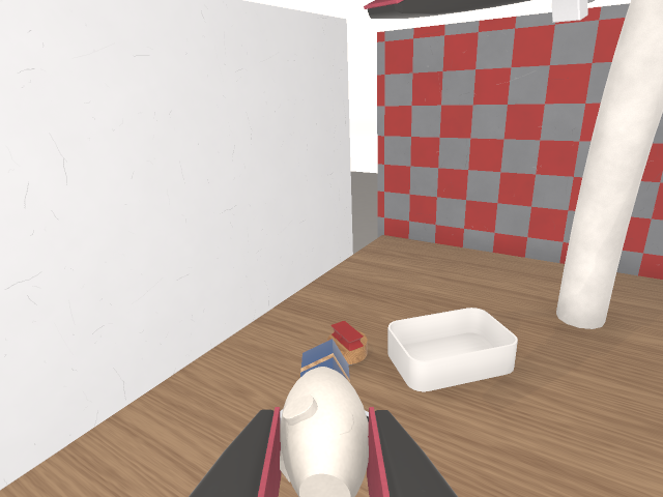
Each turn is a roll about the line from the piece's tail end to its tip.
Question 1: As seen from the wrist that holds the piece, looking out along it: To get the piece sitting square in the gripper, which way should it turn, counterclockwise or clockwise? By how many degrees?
29.1° clockwise

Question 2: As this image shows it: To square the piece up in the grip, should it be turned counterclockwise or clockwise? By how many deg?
29.1° clockwise

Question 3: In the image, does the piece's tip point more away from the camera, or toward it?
Away

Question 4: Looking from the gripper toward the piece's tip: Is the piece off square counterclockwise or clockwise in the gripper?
Counterclockwise

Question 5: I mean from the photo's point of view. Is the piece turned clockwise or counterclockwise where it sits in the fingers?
Counterclockwise
